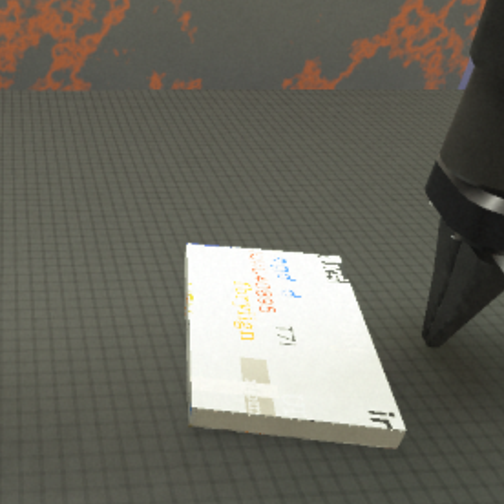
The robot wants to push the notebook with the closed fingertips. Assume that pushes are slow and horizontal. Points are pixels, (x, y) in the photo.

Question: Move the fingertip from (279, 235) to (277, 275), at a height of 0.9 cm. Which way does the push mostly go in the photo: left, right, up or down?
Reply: down

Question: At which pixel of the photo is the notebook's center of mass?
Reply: (274, 329)

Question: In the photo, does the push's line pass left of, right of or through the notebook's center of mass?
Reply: Through it

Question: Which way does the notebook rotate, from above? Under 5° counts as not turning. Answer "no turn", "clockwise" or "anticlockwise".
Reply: no turn
